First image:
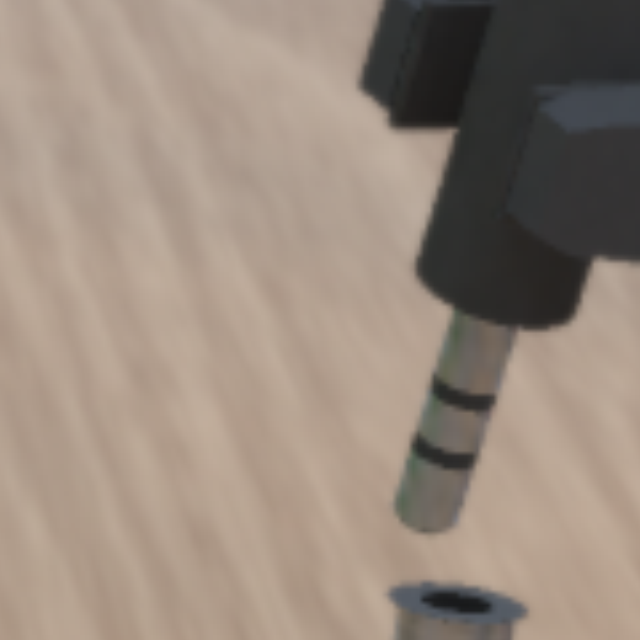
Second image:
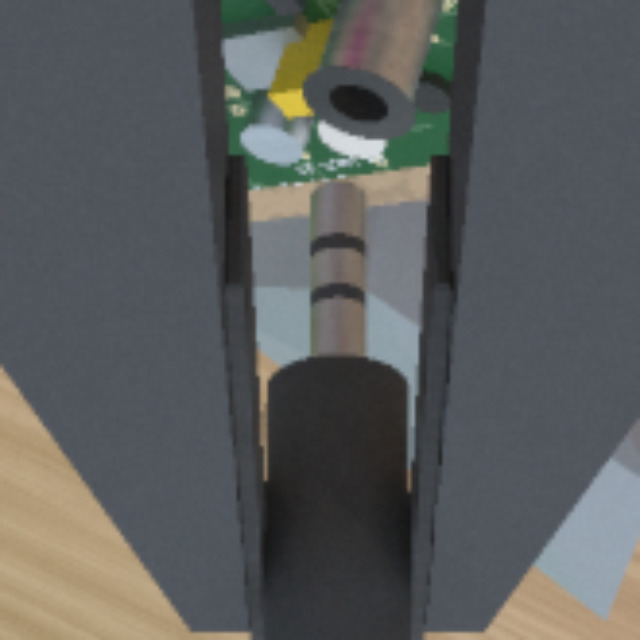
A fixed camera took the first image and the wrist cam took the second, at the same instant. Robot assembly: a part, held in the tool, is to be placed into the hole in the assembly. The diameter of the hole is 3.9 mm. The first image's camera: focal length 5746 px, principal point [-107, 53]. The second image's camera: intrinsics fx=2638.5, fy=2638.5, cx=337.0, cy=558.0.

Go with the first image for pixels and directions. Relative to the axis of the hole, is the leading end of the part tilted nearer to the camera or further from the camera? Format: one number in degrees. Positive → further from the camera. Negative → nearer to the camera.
12
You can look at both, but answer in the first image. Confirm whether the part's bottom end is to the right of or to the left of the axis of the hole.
left
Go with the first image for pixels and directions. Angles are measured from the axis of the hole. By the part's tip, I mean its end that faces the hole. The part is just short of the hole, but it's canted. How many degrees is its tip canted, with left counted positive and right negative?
+9°
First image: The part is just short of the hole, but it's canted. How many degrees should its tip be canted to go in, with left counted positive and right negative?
-9°
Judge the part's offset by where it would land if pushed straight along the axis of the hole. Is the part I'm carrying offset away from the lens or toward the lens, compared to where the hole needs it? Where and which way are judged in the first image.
It's offset toward the lens.
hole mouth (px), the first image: [457, 603]
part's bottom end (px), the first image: [422, 522]
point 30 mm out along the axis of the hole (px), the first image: [525, 44]
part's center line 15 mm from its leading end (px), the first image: [500, 271]
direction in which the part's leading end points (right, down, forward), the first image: [-0.23, 0.89, 0.40]
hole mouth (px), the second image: [358, 103]
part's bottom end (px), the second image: [338, 190]
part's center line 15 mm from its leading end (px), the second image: [337, 403]
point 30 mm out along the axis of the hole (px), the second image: [219, 522]
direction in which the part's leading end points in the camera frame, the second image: [0.00, -0.91, 0.41]
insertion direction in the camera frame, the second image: [0.27, -0.87, 0.40]
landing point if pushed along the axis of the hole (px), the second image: [358, 130]
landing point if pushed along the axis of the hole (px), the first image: [411, 607]
